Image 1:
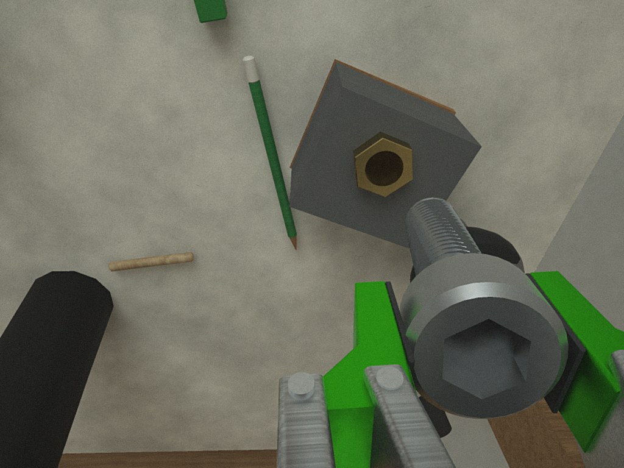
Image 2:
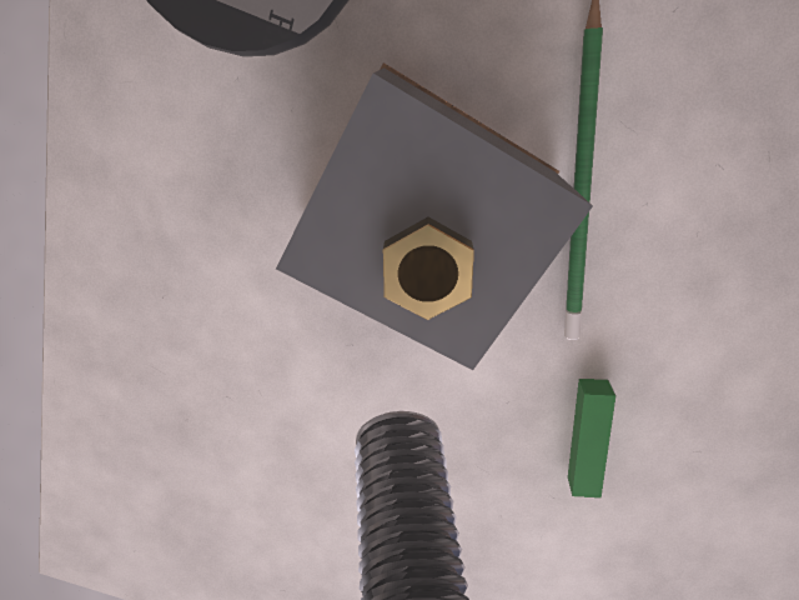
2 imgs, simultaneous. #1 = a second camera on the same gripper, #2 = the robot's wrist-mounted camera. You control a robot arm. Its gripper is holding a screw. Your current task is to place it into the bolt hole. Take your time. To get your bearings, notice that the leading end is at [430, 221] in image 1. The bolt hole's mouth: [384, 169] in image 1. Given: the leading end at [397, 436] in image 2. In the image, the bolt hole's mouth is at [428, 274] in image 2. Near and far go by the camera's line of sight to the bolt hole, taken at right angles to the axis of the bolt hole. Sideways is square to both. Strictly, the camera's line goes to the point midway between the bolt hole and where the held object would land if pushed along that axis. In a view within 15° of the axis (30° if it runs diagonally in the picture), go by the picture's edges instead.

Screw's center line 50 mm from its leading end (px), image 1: [450, 272]
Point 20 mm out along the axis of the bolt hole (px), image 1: [390, 186]
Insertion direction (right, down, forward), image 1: [-0.02, -0.56, 0.83]
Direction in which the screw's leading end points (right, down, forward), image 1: [0.13, -0.33, 0.94]
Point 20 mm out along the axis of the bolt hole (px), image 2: [428, 298]
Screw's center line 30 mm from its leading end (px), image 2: [411, 570]
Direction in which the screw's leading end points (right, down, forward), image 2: [-0.09, -0.64, 0.76]
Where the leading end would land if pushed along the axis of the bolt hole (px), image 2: [405, 302]
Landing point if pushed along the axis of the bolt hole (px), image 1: [398, 148]
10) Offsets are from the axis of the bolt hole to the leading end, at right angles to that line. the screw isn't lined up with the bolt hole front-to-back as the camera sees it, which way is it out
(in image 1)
forward, toward the camera
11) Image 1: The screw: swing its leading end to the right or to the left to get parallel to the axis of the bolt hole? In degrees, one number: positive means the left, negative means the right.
2
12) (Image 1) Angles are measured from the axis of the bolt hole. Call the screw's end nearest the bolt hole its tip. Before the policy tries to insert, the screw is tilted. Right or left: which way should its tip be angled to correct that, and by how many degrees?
Left, 2 degrees
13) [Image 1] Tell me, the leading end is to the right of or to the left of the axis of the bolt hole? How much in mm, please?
Right, 10.5 mm
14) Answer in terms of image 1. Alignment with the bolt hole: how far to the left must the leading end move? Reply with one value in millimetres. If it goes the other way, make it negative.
10.5
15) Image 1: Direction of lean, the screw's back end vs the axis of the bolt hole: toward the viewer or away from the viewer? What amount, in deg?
Toward, 17°
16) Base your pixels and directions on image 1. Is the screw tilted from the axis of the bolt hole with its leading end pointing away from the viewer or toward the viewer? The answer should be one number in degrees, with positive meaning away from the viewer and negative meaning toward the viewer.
17
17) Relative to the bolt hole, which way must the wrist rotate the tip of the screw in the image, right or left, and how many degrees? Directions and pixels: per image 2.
Right, 7 degrees
